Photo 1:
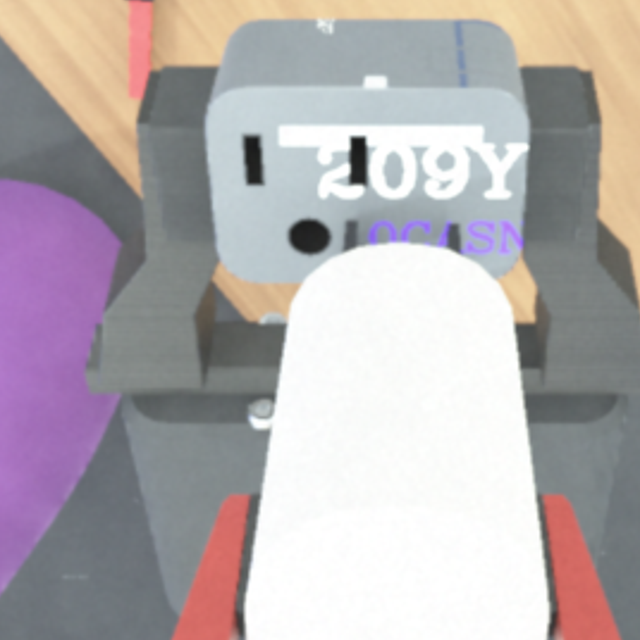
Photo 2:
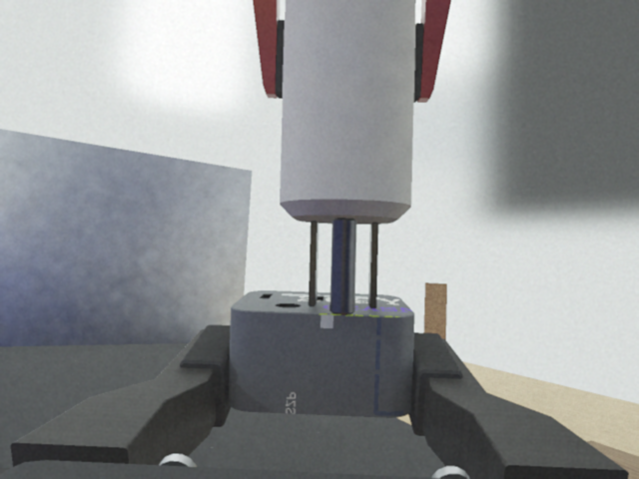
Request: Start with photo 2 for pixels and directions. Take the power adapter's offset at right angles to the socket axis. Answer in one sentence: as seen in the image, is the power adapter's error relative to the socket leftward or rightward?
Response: Its error is rightward.
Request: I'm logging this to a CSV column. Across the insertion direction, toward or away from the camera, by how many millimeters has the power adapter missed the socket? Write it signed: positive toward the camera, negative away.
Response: 11.9
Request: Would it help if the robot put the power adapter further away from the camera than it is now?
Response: Yes
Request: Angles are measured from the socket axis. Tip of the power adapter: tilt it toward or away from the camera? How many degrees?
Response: Away, 3°
